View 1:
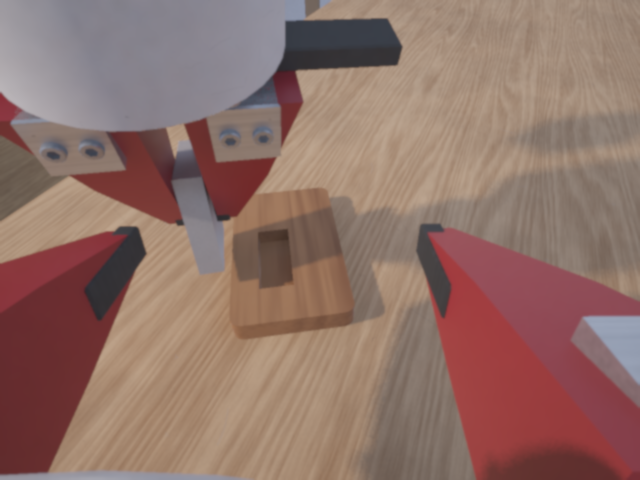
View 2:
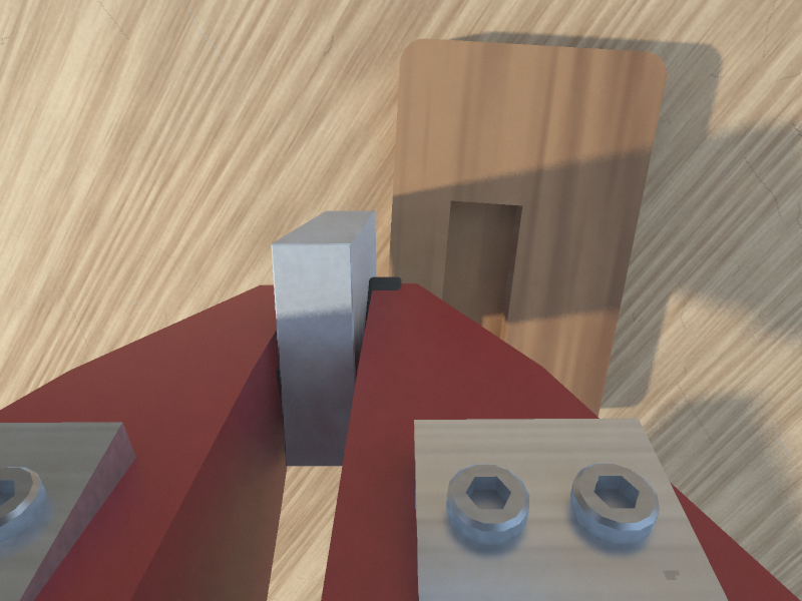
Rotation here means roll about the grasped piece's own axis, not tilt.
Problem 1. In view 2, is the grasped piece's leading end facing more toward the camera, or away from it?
away
